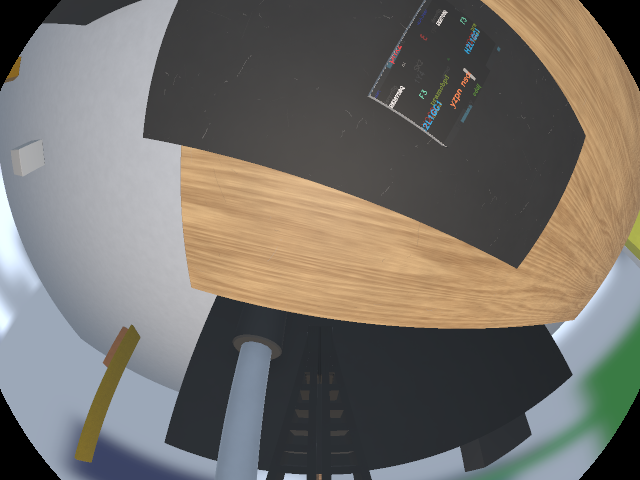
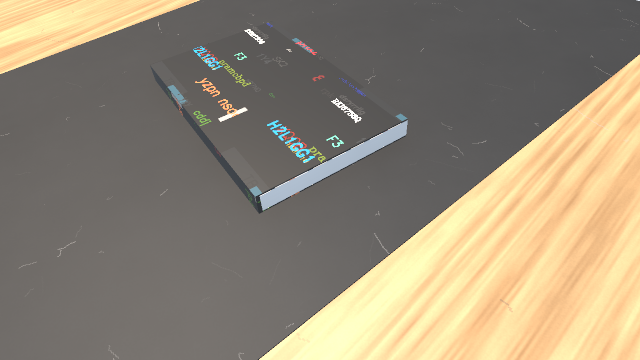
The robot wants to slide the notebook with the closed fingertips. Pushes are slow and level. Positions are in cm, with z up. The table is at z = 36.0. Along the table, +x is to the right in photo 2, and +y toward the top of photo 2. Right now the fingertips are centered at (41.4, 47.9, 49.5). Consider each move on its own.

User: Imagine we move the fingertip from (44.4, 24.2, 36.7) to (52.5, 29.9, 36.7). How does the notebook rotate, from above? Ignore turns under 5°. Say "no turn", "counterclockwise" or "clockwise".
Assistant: counterclockwise

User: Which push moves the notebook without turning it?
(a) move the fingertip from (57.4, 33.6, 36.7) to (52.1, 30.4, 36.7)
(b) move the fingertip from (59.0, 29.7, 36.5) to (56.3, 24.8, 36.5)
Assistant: (a)

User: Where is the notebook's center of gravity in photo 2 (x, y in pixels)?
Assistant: (267, 97)

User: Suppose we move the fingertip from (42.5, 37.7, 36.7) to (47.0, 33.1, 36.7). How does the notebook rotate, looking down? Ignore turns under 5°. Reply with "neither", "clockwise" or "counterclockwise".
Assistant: neither

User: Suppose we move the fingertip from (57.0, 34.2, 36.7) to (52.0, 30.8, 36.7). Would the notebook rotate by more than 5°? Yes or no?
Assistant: No

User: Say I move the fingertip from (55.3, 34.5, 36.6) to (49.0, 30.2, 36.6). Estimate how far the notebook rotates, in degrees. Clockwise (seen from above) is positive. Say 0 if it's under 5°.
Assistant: -27
